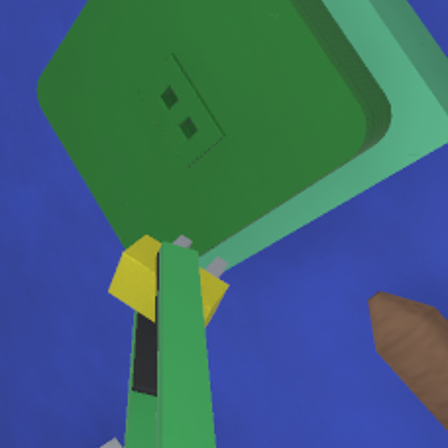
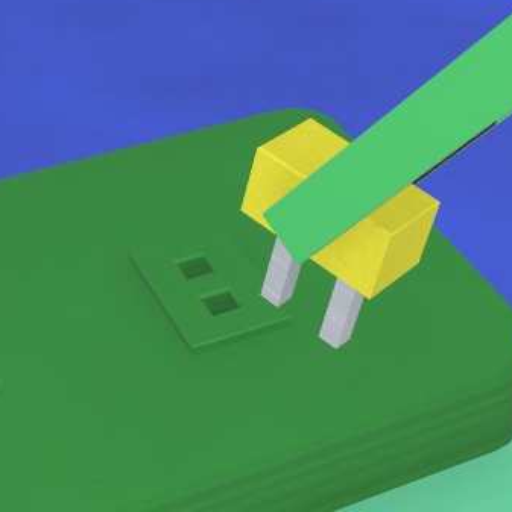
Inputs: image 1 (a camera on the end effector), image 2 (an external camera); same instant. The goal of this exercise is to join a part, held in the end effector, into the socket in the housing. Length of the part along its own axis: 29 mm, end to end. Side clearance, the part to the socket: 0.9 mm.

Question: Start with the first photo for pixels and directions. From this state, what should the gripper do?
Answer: Tilt the part's tail end 6 degrees up in the image and 12 degrees farther from the camera, pivoting on its leading end. Turn it 26 degrees clockwise, as seen from its tail end. Shift the part 42 mm up in the image and 9 mm farther from the camera. Then slide it straight in.
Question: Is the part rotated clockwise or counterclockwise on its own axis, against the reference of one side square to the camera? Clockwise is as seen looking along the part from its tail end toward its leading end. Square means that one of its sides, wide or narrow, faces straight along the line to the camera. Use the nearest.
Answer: counterclockwise
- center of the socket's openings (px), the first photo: (177, 113)
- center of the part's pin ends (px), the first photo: (202, 253)
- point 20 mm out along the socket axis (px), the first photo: (136, 123)
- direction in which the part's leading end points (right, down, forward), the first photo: [0.44, -0.35, 0.83]
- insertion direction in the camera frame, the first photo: [0.63, -0.31, 0.71]
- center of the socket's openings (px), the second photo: (208, 282)
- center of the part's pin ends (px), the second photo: (304, 316)
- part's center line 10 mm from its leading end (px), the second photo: (319, 270)
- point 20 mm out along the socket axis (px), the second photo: (204, 195)
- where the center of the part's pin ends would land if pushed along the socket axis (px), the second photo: (304, 429)
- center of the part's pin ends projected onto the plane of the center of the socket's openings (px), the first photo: (245, 227)
